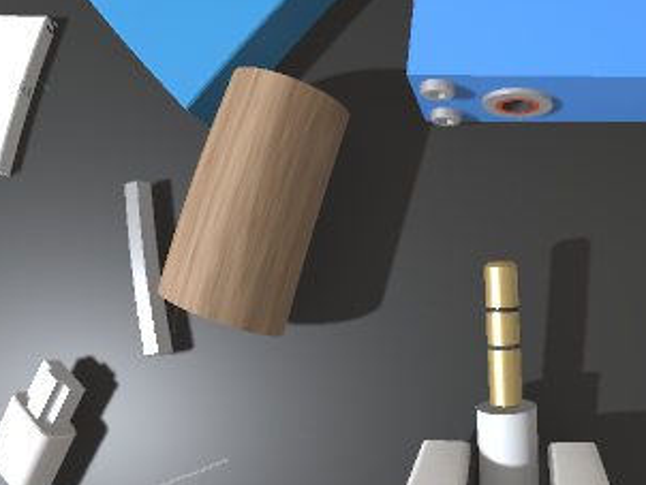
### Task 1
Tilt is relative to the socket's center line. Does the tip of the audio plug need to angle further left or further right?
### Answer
Further right
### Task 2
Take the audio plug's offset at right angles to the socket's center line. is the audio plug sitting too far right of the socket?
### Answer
no
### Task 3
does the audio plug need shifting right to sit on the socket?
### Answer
yes
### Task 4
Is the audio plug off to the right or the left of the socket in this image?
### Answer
The left
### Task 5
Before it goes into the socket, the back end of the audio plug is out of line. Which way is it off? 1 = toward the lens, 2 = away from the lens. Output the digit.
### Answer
2
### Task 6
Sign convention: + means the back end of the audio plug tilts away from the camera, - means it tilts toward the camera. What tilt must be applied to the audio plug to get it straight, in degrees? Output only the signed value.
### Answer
-7.1
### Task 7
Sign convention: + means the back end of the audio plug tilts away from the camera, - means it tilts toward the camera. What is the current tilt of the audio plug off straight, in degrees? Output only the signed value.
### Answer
+7.1
